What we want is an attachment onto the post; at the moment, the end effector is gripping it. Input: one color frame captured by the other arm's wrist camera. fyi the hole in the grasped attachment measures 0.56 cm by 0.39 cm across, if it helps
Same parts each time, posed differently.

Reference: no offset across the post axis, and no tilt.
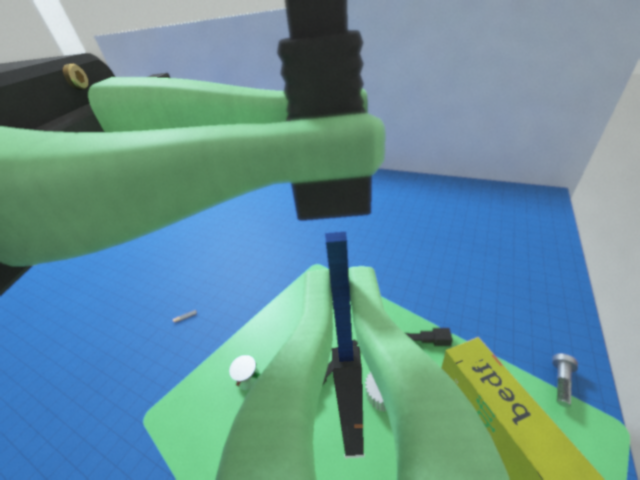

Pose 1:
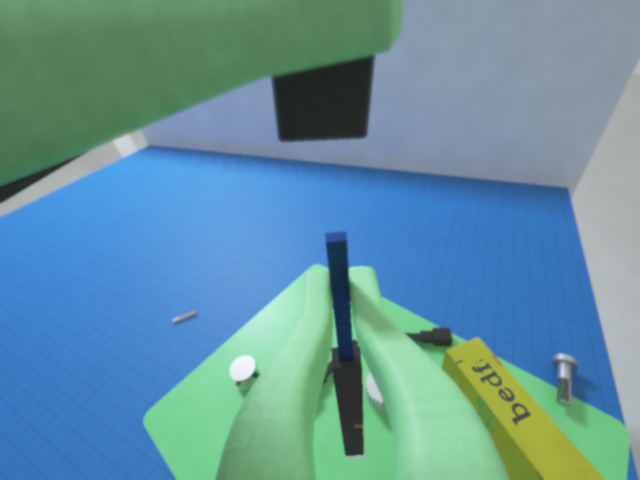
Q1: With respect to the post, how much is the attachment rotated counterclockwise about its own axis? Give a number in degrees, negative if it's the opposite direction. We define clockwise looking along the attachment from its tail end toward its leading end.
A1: +3

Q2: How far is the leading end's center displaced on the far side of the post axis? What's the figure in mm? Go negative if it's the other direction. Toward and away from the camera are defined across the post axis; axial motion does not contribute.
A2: +0.4

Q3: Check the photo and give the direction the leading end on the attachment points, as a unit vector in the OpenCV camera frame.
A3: [0.01, 0.73, 0.69]

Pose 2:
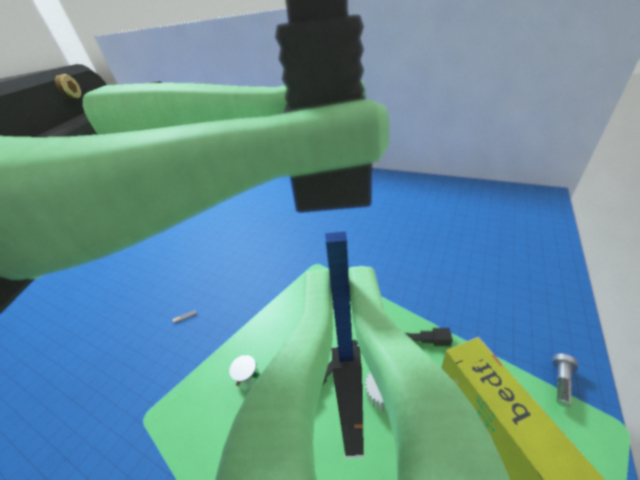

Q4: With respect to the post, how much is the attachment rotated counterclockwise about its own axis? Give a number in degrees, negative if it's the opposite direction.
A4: 0

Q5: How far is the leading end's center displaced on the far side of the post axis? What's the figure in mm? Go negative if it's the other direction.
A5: 0.0

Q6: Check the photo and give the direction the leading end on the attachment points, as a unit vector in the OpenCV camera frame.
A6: [0.10, 0.77, 0.63]

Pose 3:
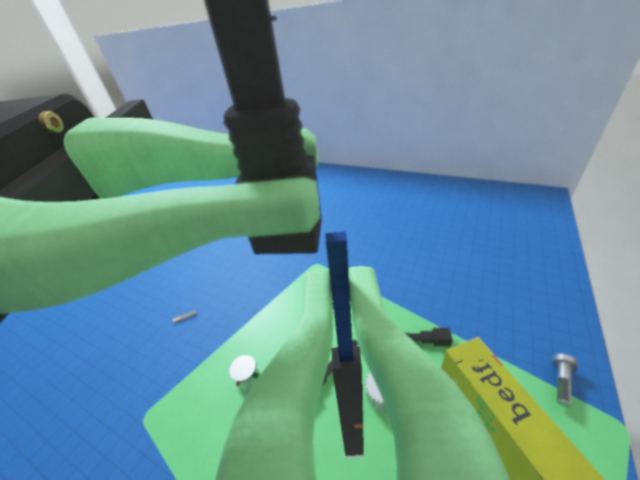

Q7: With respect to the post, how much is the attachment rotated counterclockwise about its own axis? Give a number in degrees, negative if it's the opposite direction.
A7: -5

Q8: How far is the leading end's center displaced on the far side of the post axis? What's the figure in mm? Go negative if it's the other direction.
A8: +2.1

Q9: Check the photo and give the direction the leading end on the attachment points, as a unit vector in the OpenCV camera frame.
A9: [0.10, 0.74, 0.67]

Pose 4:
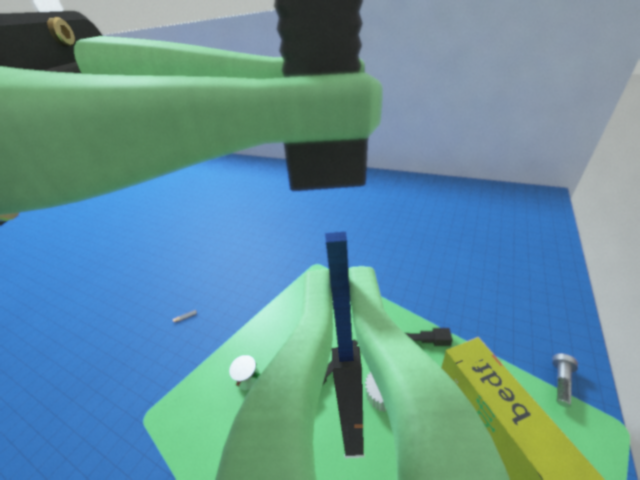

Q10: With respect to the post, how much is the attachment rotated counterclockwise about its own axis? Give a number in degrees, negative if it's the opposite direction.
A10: +3

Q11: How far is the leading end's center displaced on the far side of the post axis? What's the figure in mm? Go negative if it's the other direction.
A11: +2.4

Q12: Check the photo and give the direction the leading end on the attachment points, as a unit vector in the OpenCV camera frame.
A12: [0.05, 0.78, 0.63]

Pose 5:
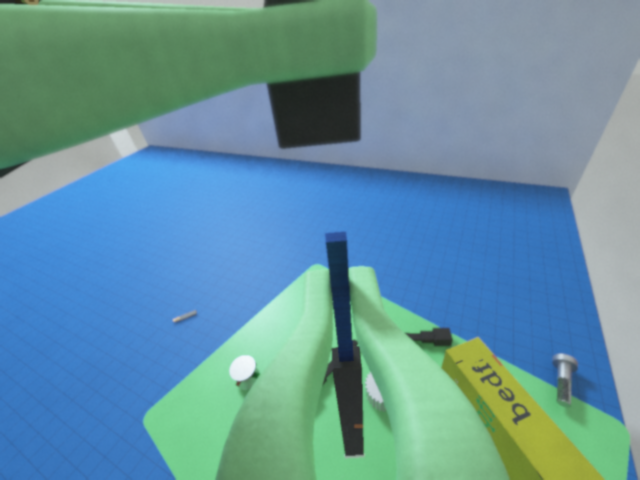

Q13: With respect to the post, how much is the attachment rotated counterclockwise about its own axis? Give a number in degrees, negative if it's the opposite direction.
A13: -1

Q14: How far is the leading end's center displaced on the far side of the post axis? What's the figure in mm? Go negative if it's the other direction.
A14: +3.6

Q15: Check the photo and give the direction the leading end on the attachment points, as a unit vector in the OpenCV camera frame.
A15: [0.10, 0.77, 0.63]

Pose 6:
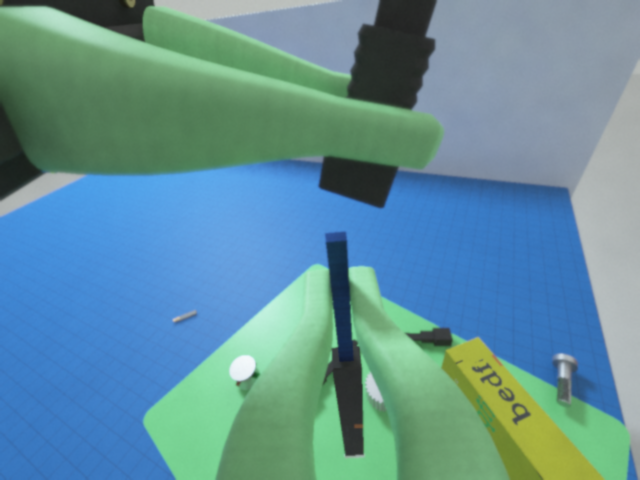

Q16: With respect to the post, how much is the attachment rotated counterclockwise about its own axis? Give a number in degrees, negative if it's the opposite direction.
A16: -21

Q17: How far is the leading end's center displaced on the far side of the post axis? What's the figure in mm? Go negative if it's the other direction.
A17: +6.1

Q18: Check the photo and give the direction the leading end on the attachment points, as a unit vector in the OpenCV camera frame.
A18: [-0.17, 0.77, 0.61]

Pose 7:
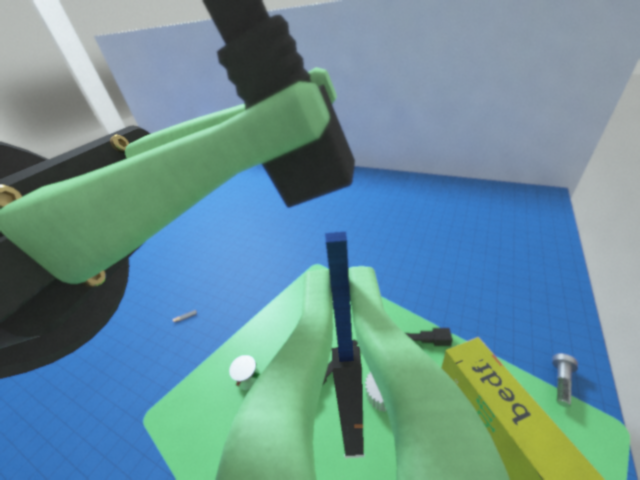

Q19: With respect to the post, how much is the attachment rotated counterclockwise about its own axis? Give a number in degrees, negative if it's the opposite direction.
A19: -8

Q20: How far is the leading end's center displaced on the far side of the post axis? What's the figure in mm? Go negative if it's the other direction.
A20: +3.1

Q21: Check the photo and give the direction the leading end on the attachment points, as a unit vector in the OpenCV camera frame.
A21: [0.43, 0.76, 0.49]
